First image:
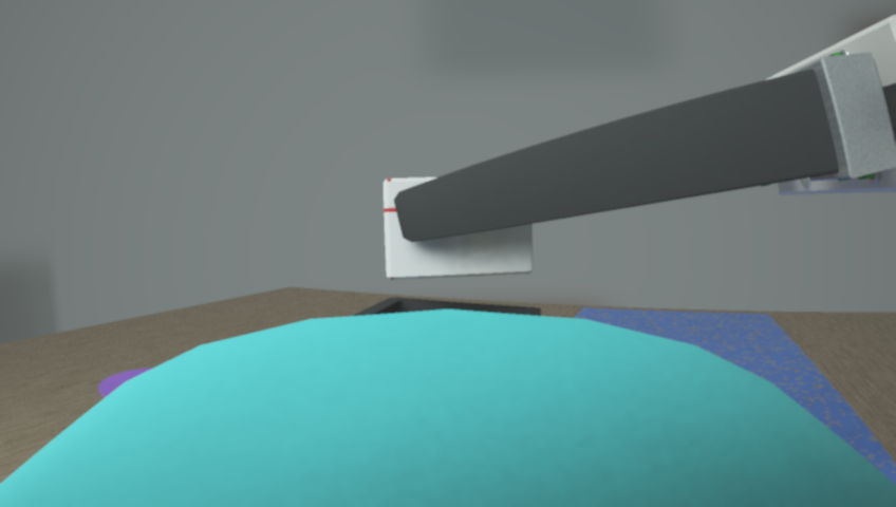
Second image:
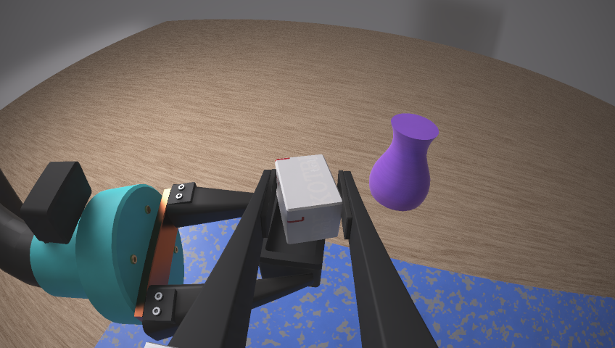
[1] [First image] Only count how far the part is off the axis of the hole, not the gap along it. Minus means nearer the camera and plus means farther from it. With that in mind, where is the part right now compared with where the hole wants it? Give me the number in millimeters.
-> +5.0 mm

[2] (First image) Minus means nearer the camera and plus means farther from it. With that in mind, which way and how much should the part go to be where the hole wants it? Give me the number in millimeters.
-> -5.0 mm

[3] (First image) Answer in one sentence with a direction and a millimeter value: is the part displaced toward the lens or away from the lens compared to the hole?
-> It is displaced 5.0 mm away from the lens.

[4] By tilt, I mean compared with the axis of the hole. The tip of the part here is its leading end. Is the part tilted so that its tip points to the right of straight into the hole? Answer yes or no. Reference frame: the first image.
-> yes

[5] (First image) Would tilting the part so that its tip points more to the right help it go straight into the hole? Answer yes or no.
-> no

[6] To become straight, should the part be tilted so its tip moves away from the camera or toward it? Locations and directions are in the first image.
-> It should be tilted so its tip moves away from the camera.

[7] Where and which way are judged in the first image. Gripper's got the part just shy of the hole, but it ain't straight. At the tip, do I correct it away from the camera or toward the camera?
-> Away

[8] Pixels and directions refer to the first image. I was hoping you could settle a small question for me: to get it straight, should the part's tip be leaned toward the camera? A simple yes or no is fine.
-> No

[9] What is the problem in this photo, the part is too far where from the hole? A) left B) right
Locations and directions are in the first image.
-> B
